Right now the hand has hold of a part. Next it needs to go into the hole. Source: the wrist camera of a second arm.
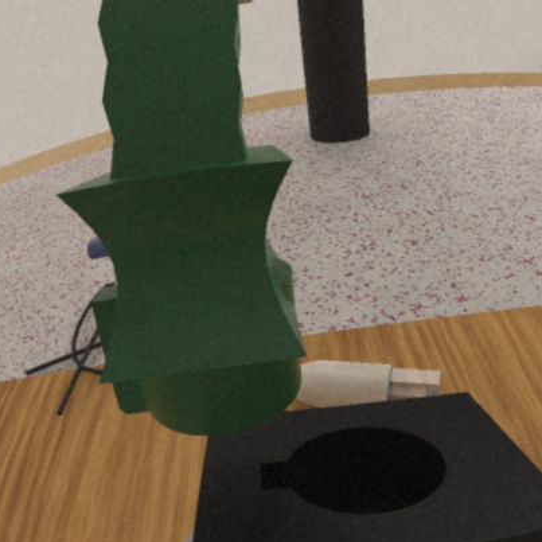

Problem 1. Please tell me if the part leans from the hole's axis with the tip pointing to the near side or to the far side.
far side

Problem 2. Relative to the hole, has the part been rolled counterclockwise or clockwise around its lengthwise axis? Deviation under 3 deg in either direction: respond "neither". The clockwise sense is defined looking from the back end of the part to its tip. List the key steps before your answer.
Across its tip, its midline runs from (141, 402) to (310, 380)
Matched to the hole, that would run from (141, 401) to (310, 381)
So it's rolled about 1° counterclockwise
Answer: neither

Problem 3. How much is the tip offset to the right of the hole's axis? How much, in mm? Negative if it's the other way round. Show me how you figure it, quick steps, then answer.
Tip at (224, 391), hole at (365, 464)
Gap along the axis ≈ 9.4 mm
Pushed straight in, it lands at (235, 466)
Its miss has a component of 130.2 px left
Scale that way ≈ 8.74 px/mm
Offset = 130.2 / 8.74 = 14.9 mm
Answer: -14.9
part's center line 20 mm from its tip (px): (196, 206)
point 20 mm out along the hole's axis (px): (361, 290)
